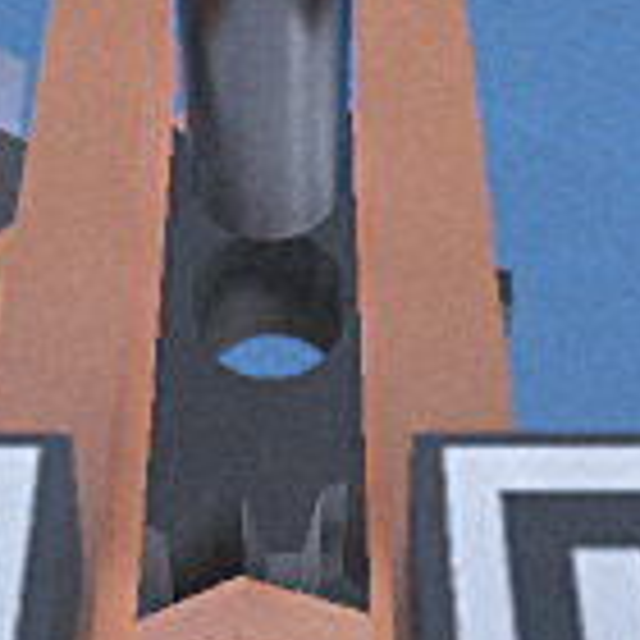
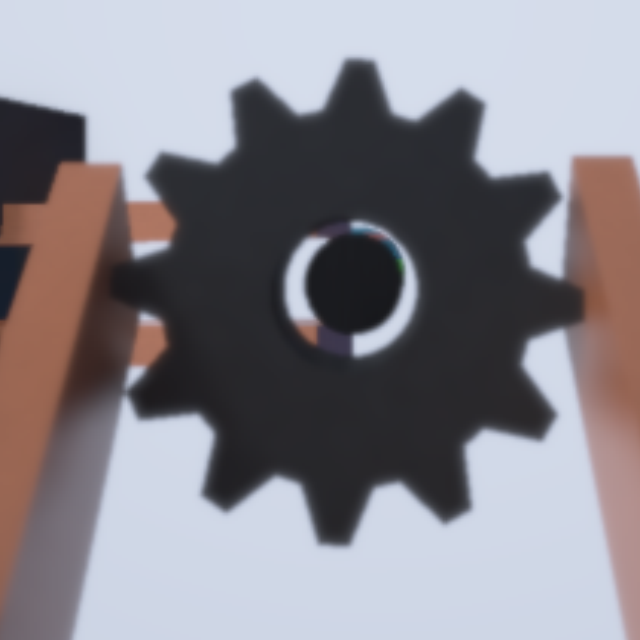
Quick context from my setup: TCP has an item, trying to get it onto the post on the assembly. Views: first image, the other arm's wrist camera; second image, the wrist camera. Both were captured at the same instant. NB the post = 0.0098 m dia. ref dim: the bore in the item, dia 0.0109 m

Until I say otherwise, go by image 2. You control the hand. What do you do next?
It's lined up and straight, so slide it straight on.
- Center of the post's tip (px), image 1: [267, 168]
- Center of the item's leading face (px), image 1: [269, 301]
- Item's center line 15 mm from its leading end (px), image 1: [271, 395]
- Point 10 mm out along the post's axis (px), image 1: [268, 246]
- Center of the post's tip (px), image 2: [353, 283]
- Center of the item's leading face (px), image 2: [350, 288]
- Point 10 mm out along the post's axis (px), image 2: [352, 286]
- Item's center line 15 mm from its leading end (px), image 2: [348, 292]
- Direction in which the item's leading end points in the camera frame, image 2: [-0.01, 0.20, 0.98]
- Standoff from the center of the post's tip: 17.7 mm
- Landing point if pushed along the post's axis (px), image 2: [353, 283]
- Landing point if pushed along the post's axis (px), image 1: [267, 168]
